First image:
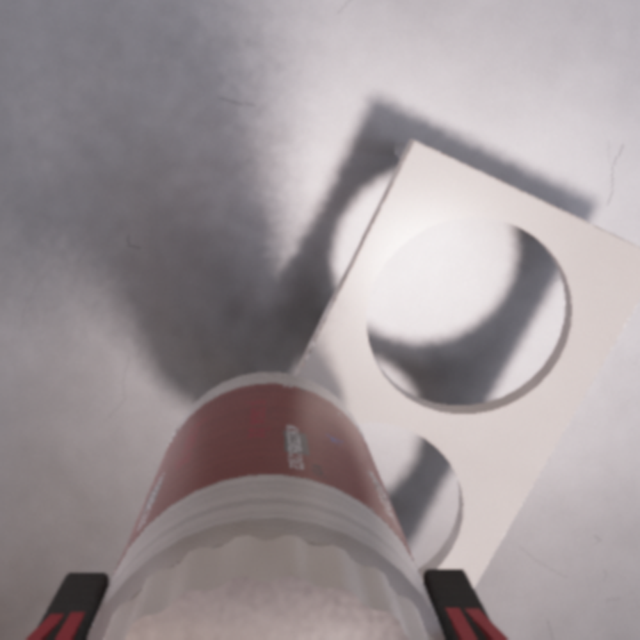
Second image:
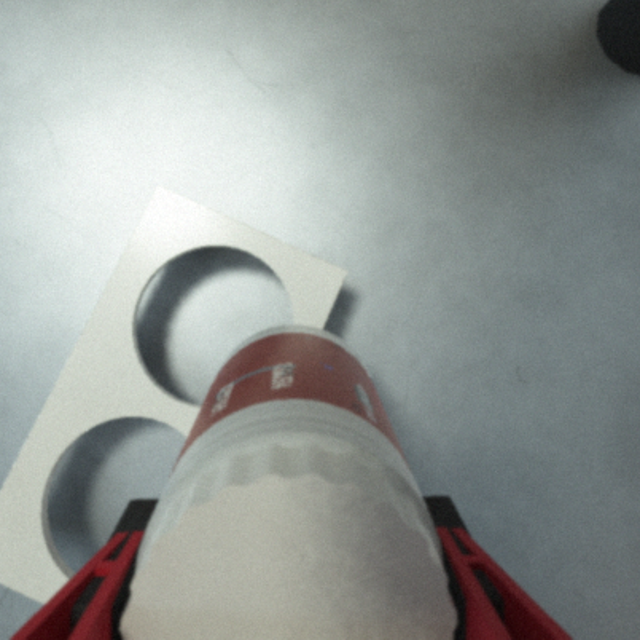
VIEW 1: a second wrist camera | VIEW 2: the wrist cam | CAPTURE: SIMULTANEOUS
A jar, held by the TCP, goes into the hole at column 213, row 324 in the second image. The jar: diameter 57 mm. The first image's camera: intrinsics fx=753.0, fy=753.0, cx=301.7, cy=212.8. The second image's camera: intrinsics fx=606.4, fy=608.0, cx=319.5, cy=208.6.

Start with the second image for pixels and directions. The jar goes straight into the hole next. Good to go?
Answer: No. Swing the jar's tail end 11° toward the top of the picture, pivoting on its leading end. Shift the jar 31 mm left and 27 mm toward the top of the picture. Then slide it straight in.
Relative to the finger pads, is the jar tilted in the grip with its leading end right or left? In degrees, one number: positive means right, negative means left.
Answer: 0
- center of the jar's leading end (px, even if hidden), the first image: x=268, y=472
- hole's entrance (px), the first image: x=365, y=513
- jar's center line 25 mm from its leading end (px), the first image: x=268, y=508
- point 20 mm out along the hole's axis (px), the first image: x=373, y=554
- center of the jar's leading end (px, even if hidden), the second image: x=292, y=405
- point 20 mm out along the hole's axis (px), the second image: x=206, y=325
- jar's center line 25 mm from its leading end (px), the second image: x=292, y=433
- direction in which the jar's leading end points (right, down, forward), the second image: [-0.04, -0.01, 1.00]
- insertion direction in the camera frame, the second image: [-0.05, 0.18, 0.98]
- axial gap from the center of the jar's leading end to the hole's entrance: 22 mm
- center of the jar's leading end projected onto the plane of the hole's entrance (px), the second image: x=292, y=397
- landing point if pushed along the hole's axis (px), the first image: x=269, y=433
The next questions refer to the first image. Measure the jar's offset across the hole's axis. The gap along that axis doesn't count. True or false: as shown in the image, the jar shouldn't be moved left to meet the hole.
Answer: True
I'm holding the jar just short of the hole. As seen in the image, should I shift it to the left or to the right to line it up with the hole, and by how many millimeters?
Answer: To the right, 28 mm
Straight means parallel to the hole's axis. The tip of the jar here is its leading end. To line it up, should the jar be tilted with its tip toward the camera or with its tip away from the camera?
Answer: Tilt it 11° with its tip toward the camera.
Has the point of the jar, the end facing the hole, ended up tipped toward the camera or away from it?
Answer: Away from it
